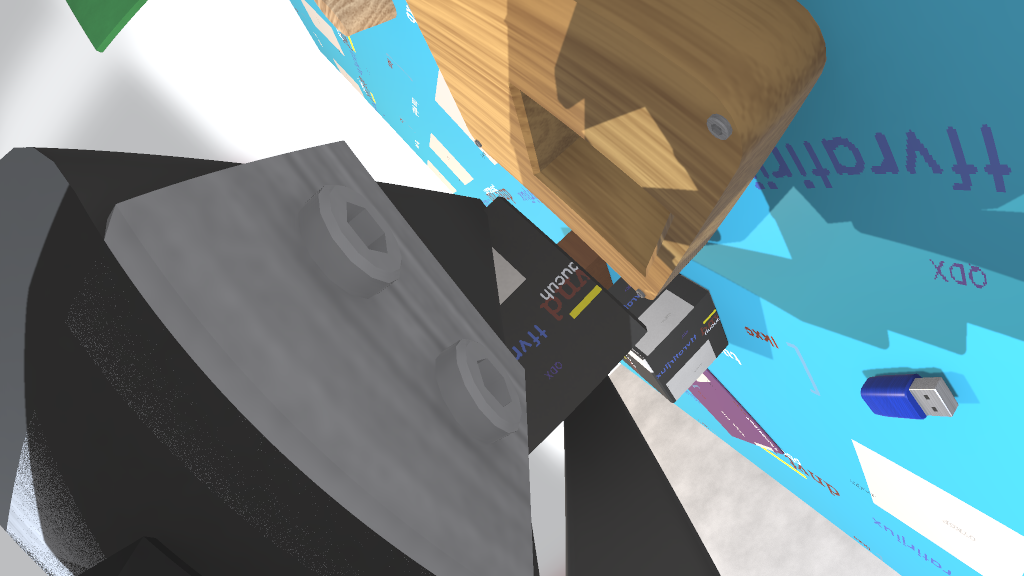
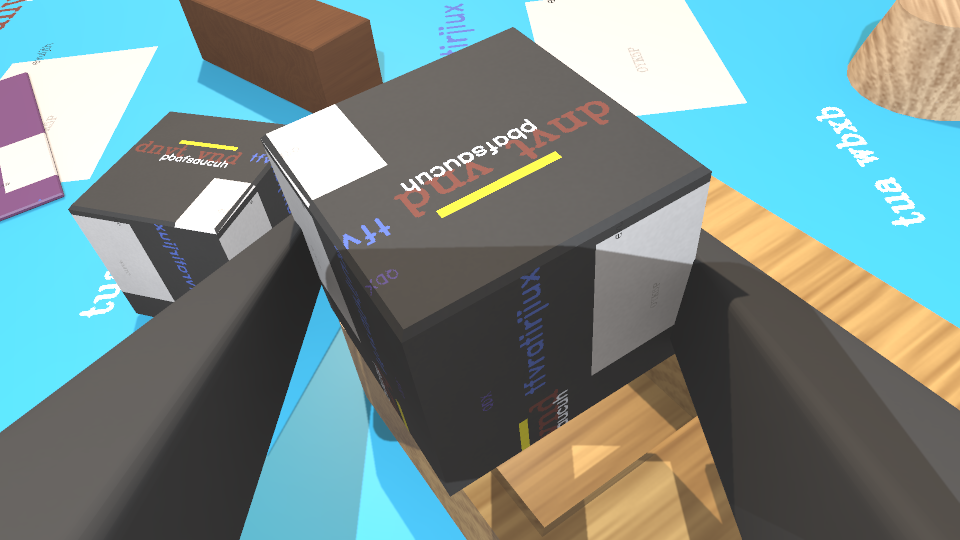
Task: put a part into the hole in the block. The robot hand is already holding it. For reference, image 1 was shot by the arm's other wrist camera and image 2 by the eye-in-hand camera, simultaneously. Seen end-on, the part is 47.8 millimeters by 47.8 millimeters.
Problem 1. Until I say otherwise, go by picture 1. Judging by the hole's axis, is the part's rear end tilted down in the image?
Yes

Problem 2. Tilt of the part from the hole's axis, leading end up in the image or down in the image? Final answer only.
Up

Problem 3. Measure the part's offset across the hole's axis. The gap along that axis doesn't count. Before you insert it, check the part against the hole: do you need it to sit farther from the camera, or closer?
Farther

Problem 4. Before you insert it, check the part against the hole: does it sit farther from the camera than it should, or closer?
Closer

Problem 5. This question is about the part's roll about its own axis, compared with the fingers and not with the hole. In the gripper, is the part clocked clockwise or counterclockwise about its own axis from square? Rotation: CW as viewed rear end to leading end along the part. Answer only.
Counterclockwise

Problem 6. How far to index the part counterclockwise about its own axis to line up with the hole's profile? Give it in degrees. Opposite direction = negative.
3

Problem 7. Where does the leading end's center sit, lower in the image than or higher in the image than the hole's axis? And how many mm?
16.2 mm lower

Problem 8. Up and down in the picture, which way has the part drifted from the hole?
Down

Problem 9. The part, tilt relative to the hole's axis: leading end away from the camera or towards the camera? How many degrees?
3° away

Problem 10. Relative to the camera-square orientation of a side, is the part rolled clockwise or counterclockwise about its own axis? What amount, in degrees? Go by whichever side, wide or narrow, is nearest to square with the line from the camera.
8° counterclockwise
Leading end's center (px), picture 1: (570, 282)
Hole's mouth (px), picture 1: (586, 189)
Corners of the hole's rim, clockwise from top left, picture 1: (513, 88), (666, 213), (642, 272), (536, 175)
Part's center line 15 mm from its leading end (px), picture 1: (533, 320)
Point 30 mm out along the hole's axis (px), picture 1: (514, 257)
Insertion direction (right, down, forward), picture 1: [0.73, -0.69, 0.03]
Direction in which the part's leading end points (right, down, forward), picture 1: [0.70, -0.71, 0.09]
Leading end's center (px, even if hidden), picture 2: (494, 331)
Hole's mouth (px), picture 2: (564, 363)
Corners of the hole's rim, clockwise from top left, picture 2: (404, 348), (579, 247), (740, 379), (544, 522)
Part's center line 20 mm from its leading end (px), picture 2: (485, 263)
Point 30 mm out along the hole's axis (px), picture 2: (563, 269)
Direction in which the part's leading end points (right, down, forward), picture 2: [0.10, 0.65, 0.75]
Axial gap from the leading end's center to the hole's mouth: 23.6 mm
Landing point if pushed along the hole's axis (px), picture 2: (503, 401)
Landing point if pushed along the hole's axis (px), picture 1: (627, 226)

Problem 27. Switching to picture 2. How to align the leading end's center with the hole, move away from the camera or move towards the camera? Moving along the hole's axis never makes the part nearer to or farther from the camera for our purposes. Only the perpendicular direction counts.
Away

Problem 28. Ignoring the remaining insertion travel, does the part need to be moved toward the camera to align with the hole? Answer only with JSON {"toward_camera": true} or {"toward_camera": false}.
{"toward_camera": false}

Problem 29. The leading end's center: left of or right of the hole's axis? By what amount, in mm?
13.9 mm left

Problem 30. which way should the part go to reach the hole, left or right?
right
